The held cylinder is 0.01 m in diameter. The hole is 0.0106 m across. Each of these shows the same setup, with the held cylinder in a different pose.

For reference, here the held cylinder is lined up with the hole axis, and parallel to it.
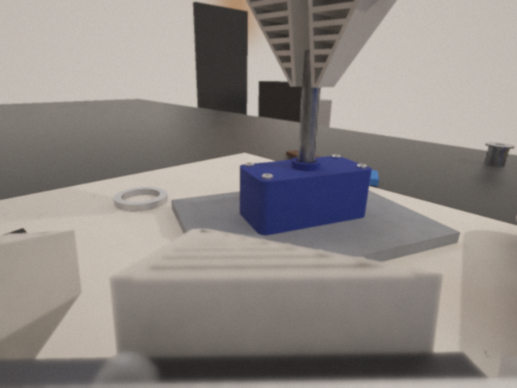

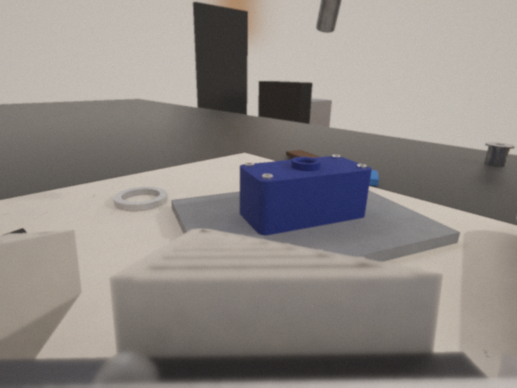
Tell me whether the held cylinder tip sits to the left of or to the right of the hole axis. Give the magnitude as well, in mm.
5 mm right
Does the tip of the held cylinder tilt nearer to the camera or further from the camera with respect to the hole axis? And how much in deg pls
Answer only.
31° further

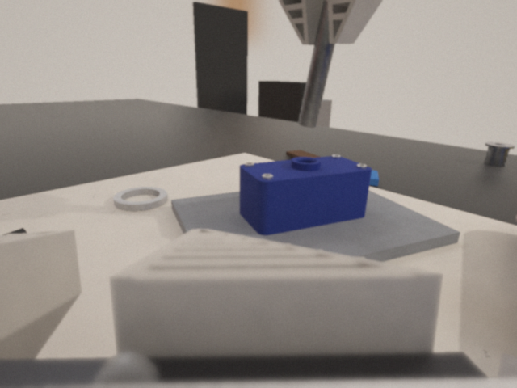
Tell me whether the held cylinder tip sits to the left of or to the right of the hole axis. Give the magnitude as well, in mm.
1 mm left
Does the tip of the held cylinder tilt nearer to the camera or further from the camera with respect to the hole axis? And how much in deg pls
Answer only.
6° further

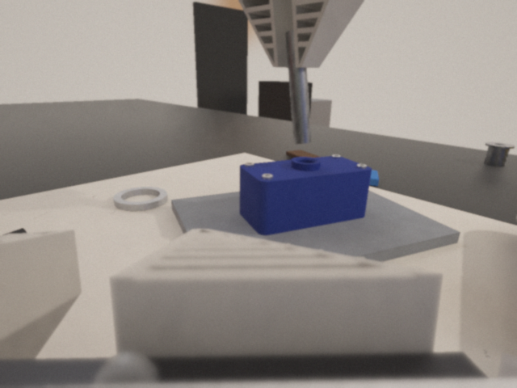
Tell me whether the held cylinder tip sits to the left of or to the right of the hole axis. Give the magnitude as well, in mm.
3 mm left
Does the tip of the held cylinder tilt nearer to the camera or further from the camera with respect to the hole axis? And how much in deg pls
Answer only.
6° nearer

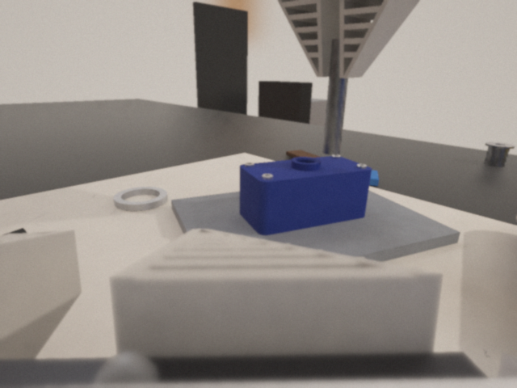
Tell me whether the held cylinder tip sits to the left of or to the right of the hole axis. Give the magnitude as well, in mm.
14 mm right
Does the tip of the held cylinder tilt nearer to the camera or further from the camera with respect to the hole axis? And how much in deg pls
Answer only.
2° further

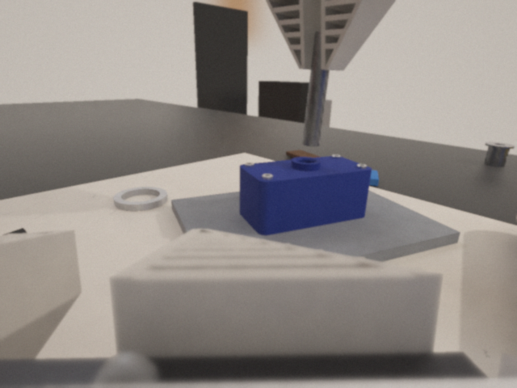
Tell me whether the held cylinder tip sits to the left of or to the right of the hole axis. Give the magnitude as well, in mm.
2 mm right
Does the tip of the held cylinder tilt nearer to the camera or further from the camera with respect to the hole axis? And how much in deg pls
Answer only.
2° further

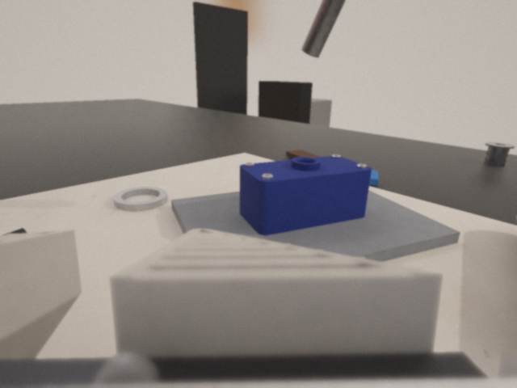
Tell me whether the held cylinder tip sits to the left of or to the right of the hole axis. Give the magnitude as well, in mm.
2 mm left
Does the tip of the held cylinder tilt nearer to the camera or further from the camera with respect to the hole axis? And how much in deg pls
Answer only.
18° further

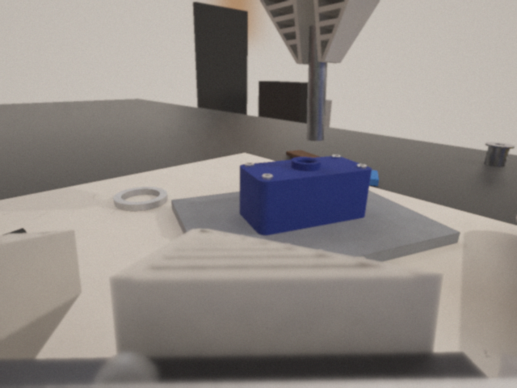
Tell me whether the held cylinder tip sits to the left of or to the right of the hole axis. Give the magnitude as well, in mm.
4 mm right
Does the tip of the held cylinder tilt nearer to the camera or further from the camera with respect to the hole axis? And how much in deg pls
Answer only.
3° nearer
